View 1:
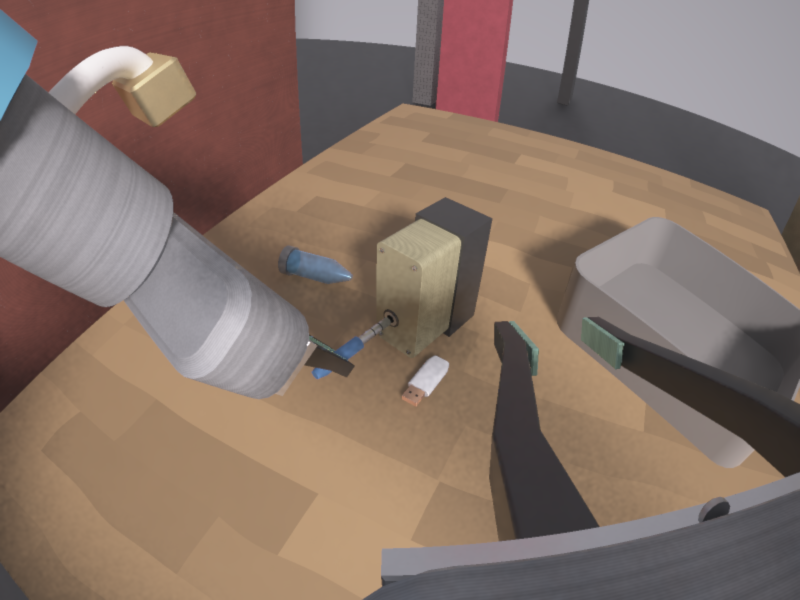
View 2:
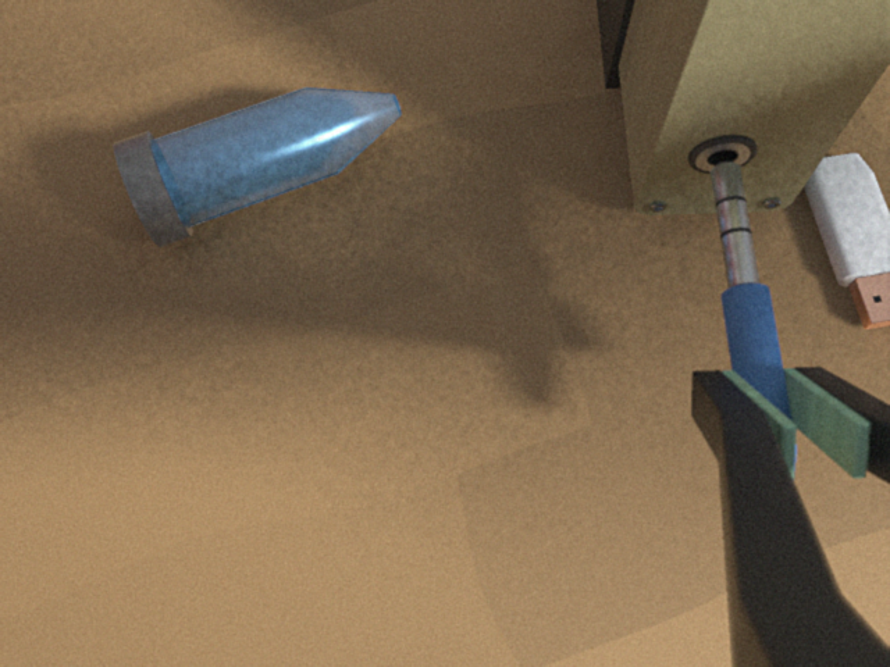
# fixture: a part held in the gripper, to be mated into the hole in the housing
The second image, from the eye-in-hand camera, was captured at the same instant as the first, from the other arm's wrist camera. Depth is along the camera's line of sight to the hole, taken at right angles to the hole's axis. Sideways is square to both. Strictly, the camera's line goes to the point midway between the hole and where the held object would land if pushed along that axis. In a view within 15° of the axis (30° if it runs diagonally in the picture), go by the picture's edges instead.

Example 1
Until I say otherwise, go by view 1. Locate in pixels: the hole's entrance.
(390,318)
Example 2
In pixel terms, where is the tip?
(388,320)
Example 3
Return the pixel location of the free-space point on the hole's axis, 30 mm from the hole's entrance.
(360,340)
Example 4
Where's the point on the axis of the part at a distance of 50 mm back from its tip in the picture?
(337,358)
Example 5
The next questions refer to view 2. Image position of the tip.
(724,166)
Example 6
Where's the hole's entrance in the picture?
(722,157)
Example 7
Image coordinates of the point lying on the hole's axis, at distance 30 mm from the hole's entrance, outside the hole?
(742,282)
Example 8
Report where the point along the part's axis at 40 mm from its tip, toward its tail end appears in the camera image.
(752,338)
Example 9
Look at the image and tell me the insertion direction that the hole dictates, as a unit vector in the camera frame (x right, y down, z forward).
[-0.03, -0.93, 0.35]
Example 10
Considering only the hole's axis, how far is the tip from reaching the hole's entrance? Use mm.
2.3 mm
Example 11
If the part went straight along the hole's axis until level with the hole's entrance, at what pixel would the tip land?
(723,157)
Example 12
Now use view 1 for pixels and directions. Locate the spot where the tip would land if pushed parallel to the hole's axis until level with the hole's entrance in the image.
(390,318)
